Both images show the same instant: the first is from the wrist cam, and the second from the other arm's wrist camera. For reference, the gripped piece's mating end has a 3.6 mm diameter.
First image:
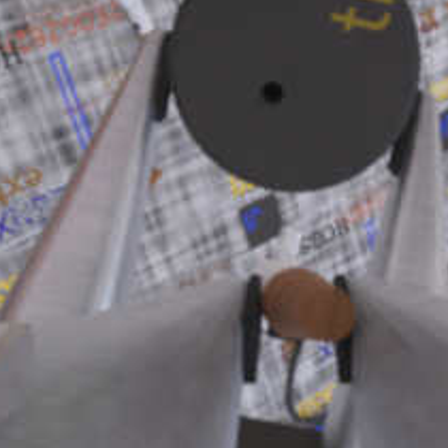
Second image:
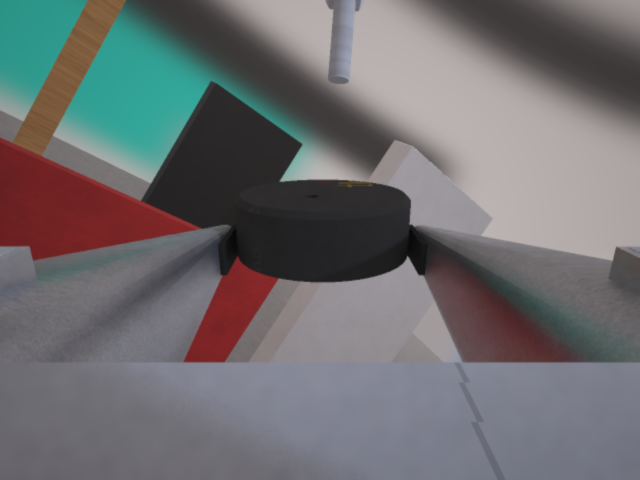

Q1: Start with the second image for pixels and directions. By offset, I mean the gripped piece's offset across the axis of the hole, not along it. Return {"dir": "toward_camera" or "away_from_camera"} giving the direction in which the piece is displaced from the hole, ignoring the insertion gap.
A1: {"dir": "toward_camera"}
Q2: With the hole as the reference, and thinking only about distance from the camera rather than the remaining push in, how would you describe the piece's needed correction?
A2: Further from the camera
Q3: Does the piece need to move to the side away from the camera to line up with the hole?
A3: Yes
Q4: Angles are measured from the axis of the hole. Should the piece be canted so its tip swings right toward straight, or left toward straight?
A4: Right
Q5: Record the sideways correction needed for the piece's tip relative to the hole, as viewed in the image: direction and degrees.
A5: Right, 5°
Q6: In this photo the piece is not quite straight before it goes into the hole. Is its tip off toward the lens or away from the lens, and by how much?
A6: Toward the lens, 16°
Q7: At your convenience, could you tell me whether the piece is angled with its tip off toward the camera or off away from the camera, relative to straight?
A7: Toward
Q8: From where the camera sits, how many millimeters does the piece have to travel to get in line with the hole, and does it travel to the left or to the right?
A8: 5.6 mm, to the left
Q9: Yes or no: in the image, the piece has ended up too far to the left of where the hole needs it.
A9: No
